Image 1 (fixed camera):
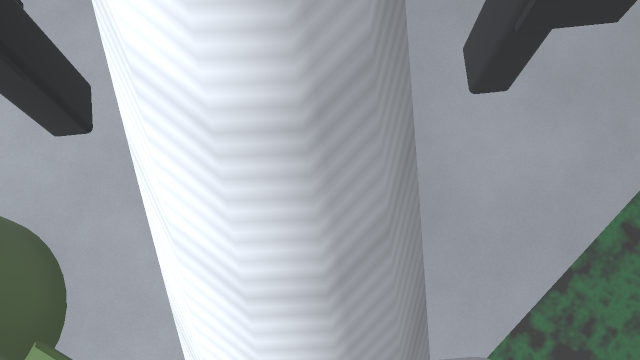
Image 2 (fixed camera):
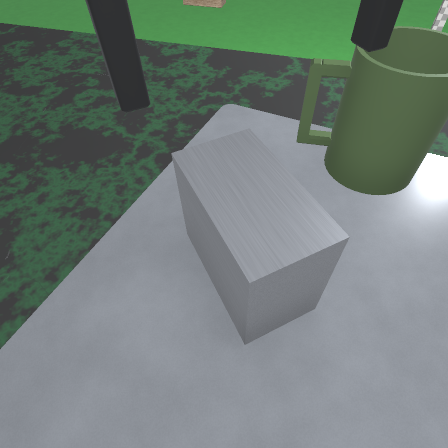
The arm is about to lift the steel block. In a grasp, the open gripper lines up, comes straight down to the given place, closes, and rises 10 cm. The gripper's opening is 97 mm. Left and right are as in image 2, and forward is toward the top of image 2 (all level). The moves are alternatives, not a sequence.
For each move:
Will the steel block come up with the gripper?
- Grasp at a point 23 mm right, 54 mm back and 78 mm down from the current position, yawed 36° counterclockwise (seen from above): No.
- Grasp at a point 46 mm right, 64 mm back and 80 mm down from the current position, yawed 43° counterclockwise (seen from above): No.
